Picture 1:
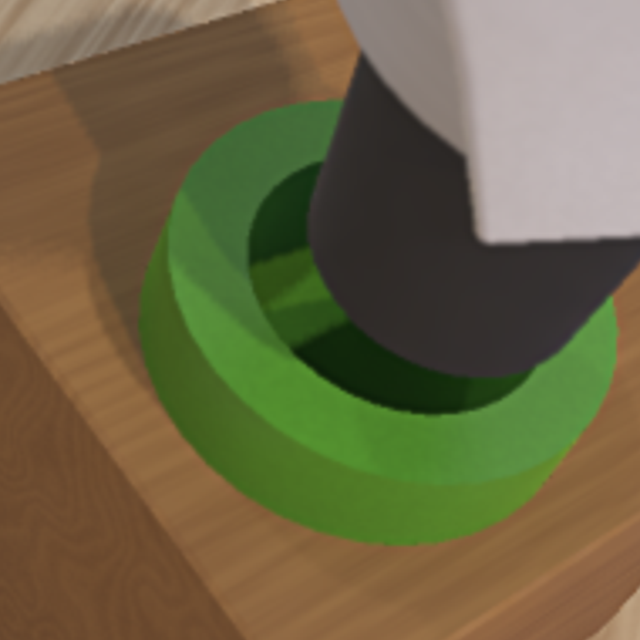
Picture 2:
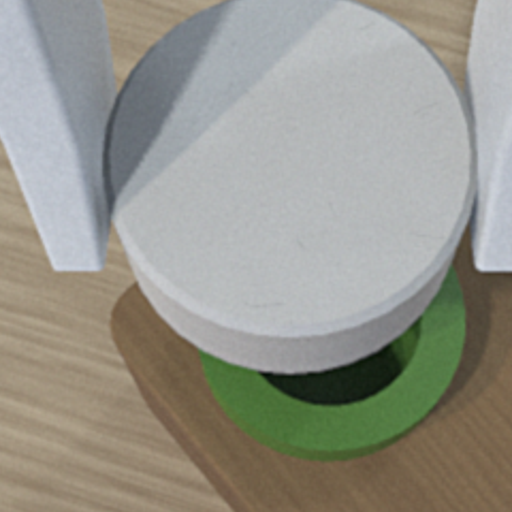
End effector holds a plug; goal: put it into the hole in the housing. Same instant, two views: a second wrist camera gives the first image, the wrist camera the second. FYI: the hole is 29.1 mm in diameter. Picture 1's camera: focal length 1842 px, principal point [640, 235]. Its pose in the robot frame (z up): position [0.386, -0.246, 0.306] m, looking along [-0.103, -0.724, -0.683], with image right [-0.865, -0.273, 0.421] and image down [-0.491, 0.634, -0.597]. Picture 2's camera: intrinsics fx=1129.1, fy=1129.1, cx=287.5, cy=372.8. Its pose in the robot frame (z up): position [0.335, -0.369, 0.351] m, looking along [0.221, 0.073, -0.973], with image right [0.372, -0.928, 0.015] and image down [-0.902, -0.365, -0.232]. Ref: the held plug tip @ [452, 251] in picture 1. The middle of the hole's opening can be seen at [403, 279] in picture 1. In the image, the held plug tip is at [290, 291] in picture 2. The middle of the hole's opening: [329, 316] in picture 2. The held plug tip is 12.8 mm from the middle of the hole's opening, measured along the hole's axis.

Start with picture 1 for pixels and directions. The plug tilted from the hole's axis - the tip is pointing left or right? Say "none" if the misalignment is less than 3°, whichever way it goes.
none

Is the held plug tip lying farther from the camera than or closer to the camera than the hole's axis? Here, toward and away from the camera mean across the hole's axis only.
closer

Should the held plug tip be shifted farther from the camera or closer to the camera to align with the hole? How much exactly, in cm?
farther, 0.60 cm
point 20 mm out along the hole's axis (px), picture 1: [483, 140]
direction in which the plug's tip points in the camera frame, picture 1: [-0.41, 0.59, 0.70]
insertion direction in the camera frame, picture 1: [-0.42, 0.60, 0.68]
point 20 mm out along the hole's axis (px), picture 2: [337, 276]
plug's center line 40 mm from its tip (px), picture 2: [290, 178]
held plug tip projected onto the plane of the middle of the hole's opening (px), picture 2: [288, 315]
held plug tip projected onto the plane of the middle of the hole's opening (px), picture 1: [401, 336]
